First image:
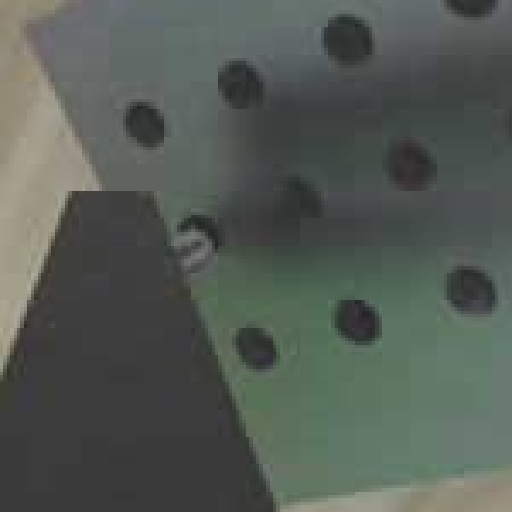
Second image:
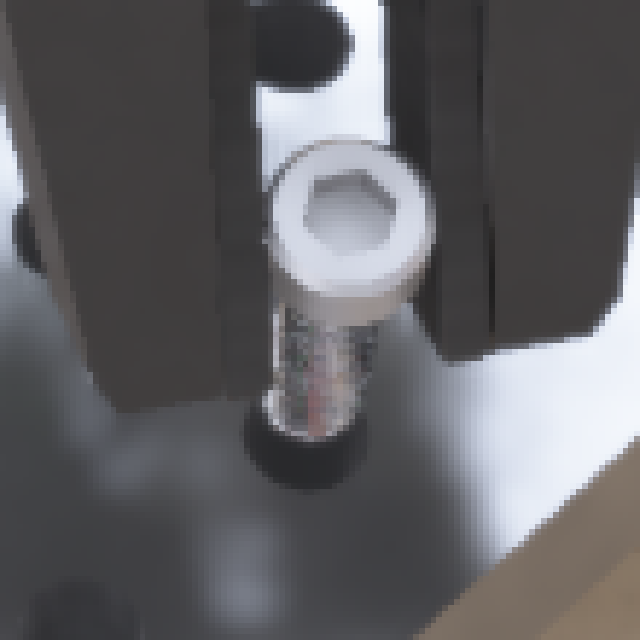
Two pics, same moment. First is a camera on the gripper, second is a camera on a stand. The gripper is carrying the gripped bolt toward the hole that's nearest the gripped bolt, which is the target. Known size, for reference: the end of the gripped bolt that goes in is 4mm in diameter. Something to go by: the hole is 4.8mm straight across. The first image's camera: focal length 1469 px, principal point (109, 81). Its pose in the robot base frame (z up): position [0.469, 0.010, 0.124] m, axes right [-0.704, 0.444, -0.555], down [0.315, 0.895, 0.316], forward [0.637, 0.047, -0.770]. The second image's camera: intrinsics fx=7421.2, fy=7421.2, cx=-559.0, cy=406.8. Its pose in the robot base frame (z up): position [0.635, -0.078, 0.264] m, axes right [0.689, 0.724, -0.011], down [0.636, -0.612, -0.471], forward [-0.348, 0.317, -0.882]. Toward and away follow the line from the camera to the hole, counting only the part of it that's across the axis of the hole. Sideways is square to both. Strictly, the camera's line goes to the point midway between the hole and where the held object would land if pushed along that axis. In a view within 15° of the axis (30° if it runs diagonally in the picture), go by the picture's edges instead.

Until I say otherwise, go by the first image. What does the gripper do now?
Swing the gripped bolt's rear end 8 degrees toward the bottom of the picture and 3 degrees toward the viewer, pivoting on its tip. Shift the gripped bolt 0.8 mm toward the top of the picture. Then push it straight in.
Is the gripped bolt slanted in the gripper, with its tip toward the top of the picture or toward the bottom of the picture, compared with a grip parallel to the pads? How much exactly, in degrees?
Can't tell exactly from this view: somewhere between 14 degrees up and 15 degrees down. A closer look or another angle would help.
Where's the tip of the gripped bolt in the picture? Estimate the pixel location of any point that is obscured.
(198, 248)
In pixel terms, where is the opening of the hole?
(200, 236)
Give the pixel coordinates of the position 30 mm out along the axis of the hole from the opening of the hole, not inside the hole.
(16, 380)
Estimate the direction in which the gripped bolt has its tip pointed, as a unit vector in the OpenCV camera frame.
[0.66, -0.24, 0.71]
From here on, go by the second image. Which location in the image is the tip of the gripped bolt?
(310, 392)
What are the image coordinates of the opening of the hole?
(305, 434)
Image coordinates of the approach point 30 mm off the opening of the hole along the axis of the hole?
(385, 29)
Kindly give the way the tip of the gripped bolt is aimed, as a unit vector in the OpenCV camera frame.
[0.03, 0.34, 0.94]
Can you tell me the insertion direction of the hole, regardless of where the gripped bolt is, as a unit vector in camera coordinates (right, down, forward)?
[0.01, 0.47, 0.88]
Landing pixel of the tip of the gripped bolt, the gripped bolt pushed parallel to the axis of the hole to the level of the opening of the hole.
(305, 414)
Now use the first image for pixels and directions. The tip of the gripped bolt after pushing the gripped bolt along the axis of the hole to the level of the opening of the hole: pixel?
(207, 241)
